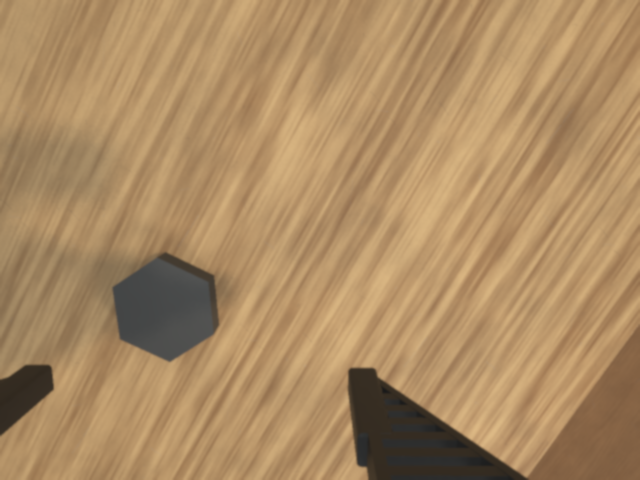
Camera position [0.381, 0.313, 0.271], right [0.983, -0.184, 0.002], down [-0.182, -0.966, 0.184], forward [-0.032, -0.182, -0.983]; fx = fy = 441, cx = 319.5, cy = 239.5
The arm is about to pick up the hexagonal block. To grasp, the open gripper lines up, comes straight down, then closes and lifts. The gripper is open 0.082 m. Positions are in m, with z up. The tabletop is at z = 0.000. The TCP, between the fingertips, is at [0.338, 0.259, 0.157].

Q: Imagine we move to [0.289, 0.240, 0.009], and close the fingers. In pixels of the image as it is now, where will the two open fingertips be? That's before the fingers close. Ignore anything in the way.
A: [128, 301] and [260, 303]

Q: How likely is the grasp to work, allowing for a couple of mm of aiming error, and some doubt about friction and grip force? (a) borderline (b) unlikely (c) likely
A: b

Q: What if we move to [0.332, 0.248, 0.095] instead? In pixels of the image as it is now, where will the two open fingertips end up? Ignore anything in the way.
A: [136, 331] and [330, 332]

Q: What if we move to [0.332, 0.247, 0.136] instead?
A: [87, 381] and [334, 384]
